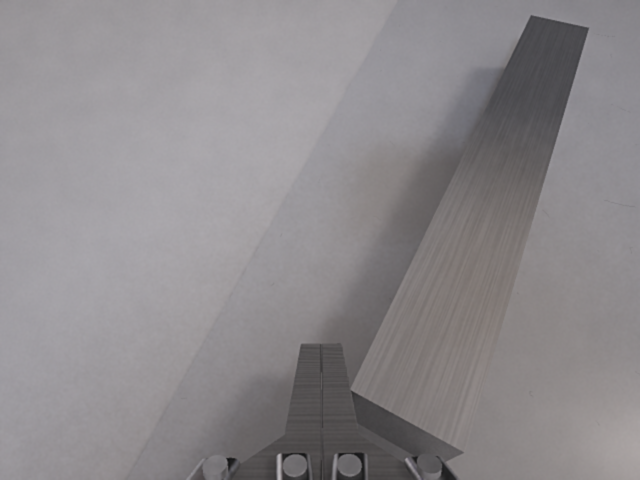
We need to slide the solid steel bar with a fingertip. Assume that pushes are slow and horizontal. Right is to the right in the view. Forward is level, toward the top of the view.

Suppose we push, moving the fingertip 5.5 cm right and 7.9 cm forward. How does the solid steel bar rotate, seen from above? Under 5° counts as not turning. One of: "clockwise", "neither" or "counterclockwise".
neither

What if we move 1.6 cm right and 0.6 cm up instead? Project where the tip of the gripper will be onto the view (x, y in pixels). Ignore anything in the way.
[375, 360]
